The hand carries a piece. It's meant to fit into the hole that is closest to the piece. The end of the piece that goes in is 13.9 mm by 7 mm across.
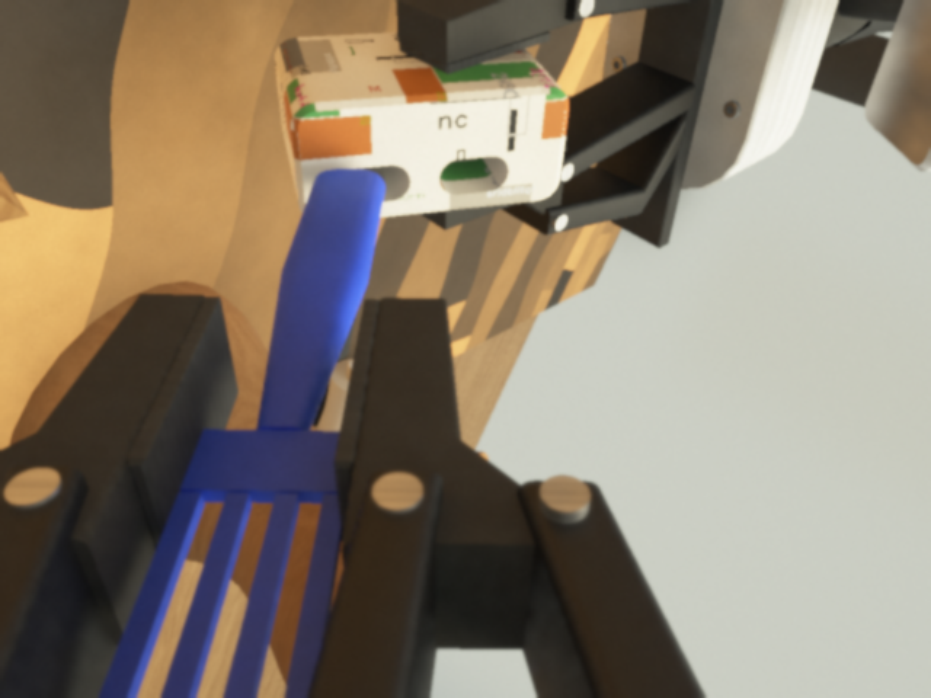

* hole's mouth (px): (374, 185)
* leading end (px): (351, 178)
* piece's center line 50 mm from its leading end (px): (313, 319)
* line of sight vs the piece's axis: 25 degrees
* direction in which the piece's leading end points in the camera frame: [0.00, -0.59, 0.81]
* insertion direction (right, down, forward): [-0.26, -0.63, 0.73]
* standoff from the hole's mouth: 1.6 mm
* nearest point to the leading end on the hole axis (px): (375, 188)
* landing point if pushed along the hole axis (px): (350, 174)
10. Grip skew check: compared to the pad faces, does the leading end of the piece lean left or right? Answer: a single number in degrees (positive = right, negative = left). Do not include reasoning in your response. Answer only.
0
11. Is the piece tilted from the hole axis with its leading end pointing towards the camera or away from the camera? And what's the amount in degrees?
away, 8 degrees
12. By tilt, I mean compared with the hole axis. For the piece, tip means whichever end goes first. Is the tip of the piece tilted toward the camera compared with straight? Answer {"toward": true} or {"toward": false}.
{"toward": false}
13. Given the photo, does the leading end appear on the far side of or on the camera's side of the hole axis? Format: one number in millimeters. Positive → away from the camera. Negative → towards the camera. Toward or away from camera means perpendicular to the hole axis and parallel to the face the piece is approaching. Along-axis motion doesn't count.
-3.9
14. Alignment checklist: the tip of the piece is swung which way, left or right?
right
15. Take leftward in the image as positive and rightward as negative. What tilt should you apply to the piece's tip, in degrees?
14°
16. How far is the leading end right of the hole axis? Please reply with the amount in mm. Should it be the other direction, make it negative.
-3.8
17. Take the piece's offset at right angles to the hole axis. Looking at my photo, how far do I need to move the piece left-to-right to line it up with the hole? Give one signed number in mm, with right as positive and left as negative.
+3.8 mm
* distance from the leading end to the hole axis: 5.5 mm
